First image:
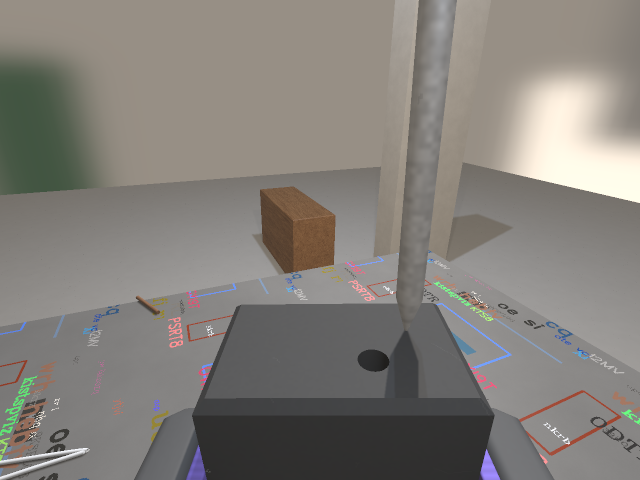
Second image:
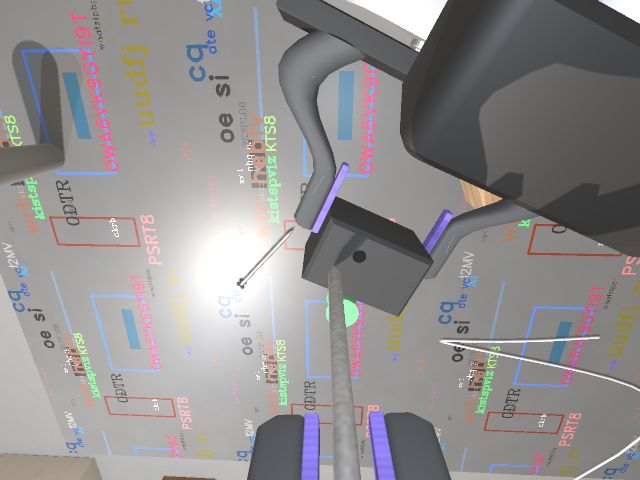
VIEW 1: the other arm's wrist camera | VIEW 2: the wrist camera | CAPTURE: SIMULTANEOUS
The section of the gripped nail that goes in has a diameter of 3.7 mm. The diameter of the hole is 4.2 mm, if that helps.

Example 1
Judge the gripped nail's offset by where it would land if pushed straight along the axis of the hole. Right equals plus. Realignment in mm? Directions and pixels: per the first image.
-4 mm
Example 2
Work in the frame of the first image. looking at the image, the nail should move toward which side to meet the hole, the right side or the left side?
the left side
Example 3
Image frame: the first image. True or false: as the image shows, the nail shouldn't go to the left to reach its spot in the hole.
False
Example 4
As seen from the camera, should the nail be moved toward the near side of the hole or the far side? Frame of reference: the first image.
near
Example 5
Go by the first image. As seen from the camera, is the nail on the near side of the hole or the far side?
far
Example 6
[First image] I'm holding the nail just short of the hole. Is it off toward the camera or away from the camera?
It's off away from the camera.
